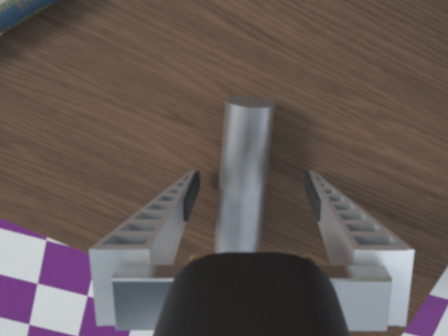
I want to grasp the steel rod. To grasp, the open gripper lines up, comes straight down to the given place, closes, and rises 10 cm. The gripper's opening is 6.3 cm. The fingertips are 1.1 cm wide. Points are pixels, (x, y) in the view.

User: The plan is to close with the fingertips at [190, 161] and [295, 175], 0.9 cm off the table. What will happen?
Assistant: It's held firmly, and lifts cleanly.
